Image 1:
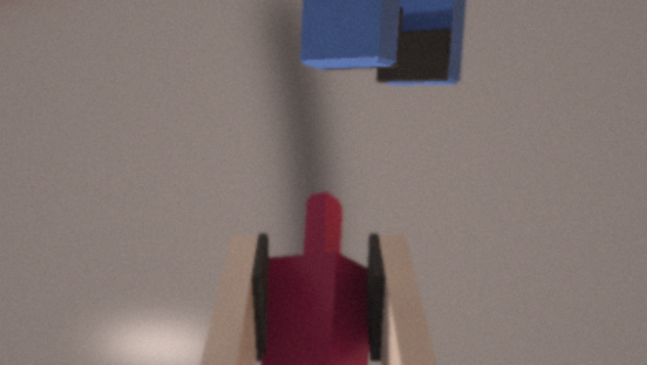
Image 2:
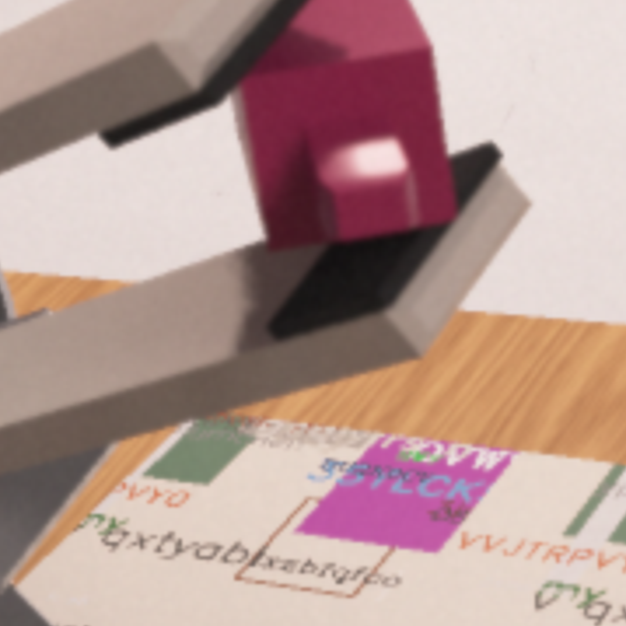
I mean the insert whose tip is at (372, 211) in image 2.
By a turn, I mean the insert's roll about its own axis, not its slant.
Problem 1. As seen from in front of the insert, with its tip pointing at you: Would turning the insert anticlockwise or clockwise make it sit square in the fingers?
Anticlockwise
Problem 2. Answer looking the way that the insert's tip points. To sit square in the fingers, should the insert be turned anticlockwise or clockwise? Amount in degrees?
30° clockwise
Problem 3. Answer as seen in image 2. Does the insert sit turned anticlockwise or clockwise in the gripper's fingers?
Clockwise
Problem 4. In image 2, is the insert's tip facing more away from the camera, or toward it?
Toward
